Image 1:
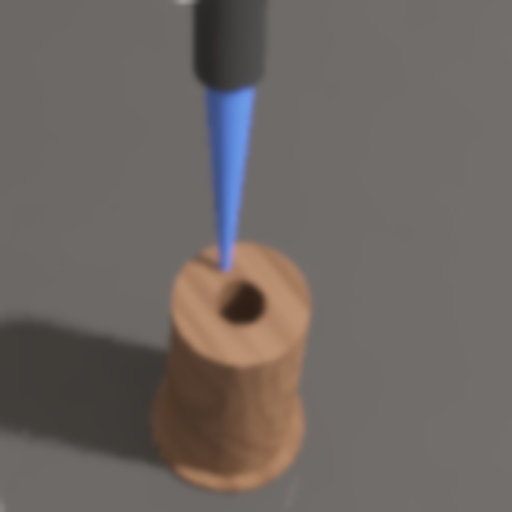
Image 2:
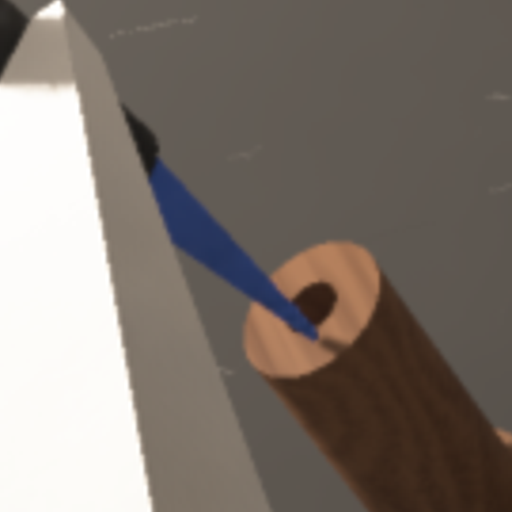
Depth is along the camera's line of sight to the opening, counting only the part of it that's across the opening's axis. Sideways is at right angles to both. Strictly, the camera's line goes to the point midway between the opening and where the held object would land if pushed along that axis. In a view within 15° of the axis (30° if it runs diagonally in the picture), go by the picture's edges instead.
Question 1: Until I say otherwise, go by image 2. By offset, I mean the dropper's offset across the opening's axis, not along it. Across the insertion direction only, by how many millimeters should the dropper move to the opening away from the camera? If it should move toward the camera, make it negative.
+5.5 mm
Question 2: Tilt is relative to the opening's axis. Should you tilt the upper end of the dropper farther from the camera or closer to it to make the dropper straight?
farther
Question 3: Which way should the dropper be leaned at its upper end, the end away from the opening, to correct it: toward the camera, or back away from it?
Back away from it
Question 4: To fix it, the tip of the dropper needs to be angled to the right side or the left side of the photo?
It needs to be angled to the left side.
